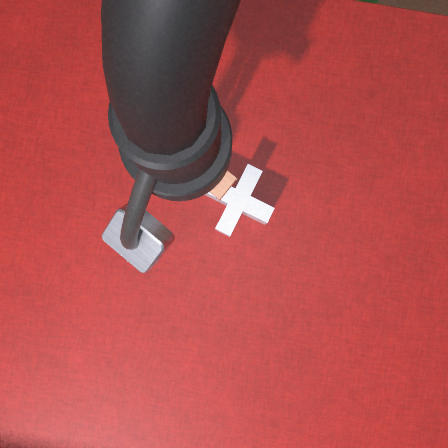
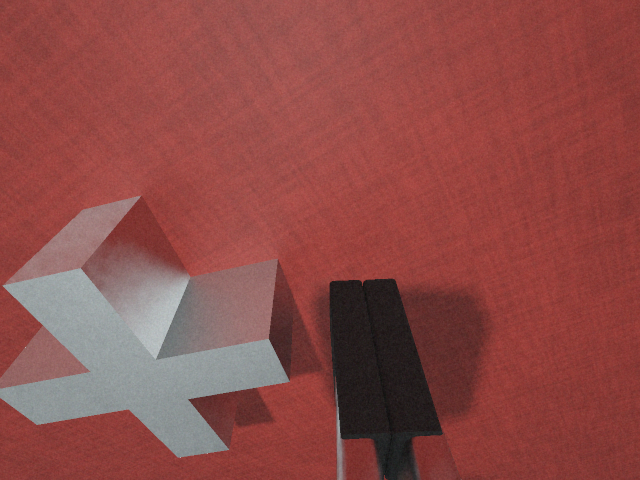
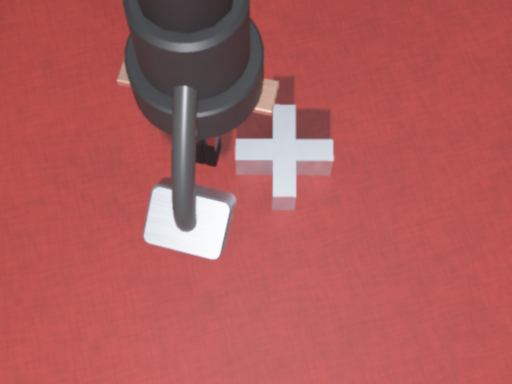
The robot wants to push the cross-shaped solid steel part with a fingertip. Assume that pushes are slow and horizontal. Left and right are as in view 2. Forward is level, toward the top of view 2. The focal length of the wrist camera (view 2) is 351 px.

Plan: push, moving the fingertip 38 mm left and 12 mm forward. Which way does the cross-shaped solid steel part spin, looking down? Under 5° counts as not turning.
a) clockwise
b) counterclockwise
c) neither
b

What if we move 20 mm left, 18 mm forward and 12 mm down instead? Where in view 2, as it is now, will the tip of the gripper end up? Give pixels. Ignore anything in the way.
[285, 223]

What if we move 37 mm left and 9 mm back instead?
[228, 329]

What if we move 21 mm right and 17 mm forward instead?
[451, 251]

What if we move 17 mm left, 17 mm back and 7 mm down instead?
[300, 327]
